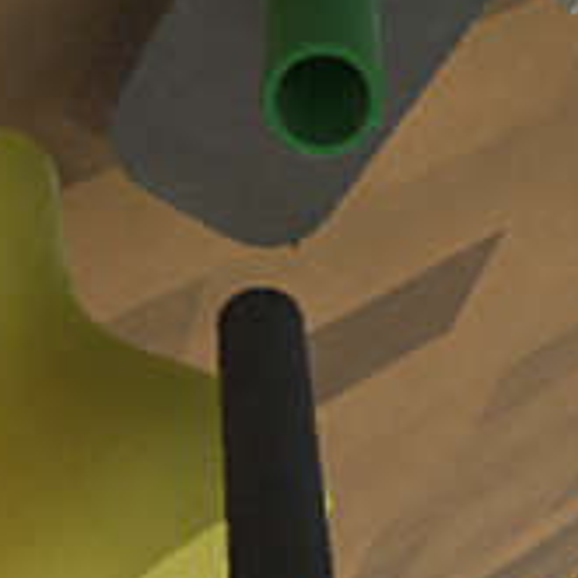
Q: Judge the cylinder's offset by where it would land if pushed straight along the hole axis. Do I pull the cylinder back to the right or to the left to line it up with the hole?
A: right
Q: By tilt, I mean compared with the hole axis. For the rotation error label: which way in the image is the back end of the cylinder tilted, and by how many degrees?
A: Right, 4°
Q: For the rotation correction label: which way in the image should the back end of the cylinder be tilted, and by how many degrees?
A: Left, 4°
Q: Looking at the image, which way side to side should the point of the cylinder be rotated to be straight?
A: Right
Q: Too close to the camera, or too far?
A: Too far.
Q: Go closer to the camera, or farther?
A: Closer.
